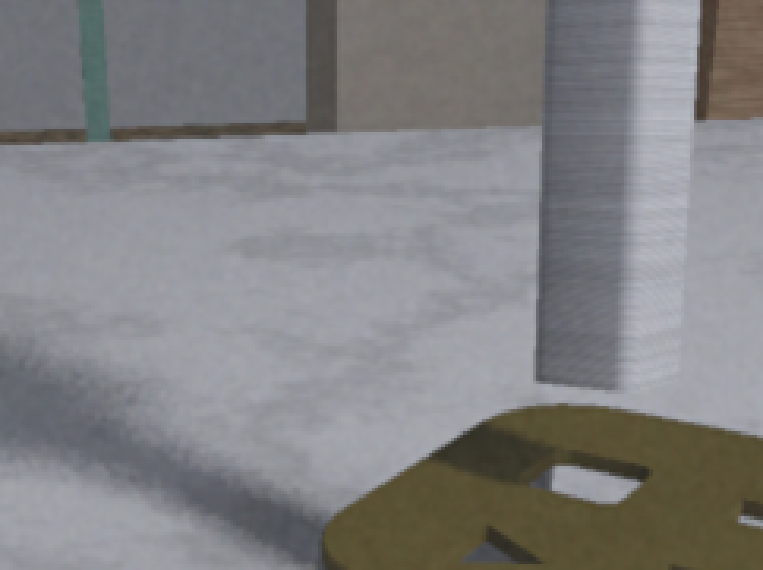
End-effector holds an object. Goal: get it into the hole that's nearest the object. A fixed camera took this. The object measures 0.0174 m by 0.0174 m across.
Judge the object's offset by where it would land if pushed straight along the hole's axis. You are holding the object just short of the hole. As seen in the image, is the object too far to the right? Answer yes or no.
Yes
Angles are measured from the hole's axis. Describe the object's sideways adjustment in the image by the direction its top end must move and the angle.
Right, 1.9°
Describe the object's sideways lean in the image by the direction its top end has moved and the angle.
Left, 1.9°
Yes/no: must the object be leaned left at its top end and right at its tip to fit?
no
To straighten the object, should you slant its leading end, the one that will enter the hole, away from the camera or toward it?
away
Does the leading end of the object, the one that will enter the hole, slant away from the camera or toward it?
toward
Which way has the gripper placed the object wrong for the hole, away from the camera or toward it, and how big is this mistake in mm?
Toward the camera, 4 mm.
